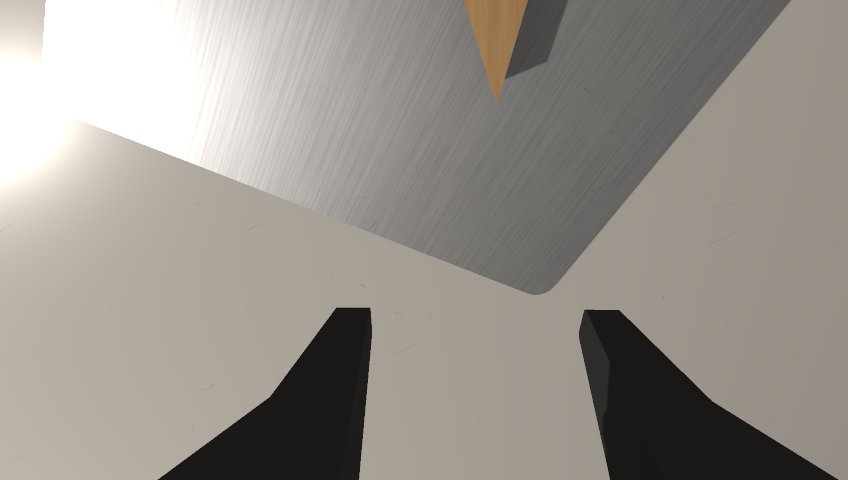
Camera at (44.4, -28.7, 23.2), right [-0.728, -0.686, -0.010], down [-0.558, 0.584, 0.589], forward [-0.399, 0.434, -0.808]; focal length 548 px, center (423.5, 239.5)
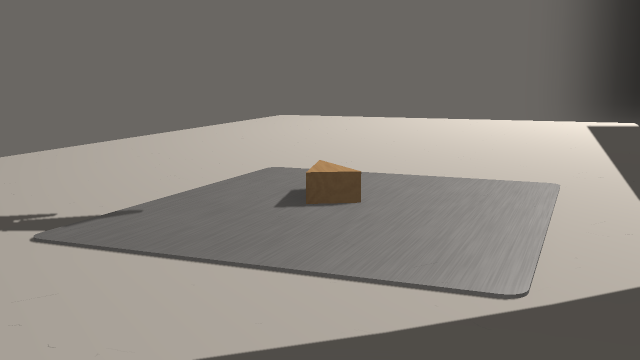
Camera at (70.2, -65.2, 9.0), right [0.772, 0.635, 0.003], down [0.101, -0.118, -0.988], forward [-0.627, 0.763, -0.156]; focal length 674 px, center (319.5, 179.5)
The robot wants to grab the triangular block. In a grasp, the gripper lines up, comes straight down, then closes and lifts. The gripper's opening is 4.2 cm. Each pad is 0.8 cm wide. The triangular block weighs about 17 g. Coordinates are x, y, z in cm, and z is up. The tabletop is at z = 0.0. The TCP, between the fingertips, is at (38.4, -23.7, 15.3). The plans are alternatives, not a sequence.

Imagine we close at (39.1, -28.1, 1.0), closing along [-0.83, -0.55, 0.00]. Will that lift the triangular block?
No.

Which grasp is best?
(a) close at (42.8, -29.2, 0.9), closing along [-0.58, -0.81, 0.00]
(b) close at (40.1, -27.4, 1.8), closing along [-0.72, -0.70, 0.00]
(b)

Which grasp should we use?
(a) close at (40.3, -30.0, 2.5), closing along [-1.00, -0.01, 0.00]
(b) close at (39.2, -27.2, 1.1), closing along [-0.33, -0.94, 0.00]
(b)

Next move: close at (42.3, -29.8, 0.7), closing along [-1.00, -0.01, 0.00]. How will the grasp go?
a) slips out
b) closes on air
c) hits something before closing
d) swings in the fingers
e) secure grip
c
